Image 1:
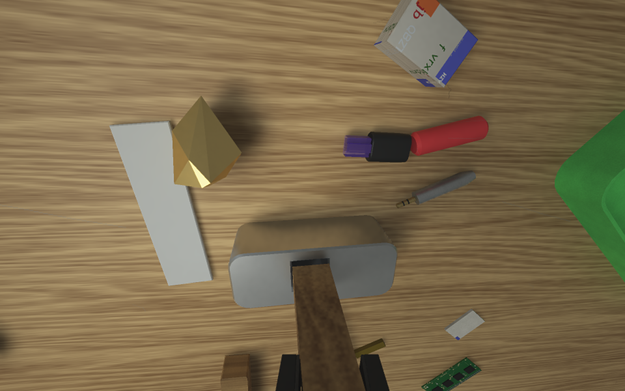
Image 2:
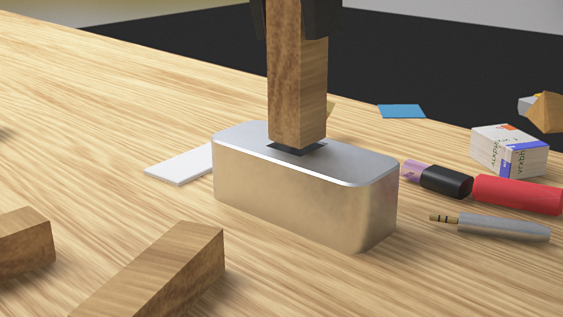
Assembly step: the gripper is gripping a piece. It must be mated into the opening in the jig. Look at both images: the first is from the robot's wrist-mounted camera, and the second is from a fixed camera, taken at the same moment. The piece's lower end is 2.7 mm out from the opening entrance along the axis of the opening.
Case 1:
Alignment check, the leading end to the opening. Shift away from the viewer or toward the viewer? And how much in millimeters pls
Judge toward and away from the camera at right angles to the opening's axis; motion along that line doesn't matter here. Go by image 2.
0.0 mm

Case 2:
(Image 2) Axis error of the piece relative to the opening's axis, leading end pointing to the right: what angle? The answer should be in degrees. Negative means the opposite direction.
0

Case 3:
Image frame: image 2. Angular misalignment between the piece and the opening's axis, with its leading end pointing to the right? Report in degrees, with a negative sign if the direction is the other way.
0
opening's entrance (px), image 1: [310, 275]
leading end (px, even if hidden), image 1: [310, 278]
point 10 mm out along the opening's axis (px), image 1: [312, 287]
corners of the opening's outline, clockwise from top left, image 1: [291, 262], [328, 259], [327, 287], [293, 290]
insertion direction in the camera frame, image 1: [-0.13, -0.41, 0.91]
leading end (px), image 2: [297, 139]
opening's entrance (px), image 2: [297, 144]
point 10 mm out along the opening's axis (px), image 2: [297, 126]
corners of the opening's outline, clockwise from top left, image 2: [267, 145], [294, 134], [326, 143], [299, 155]
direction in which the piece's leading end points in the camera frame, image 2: [0.01, 0.93, 0.38]
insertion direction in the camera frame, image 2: [0.01, 0.93, 0.38]
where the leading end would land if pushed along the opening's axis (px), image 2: [297, 144]
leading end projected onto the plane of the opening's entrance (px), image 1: [310, 275]
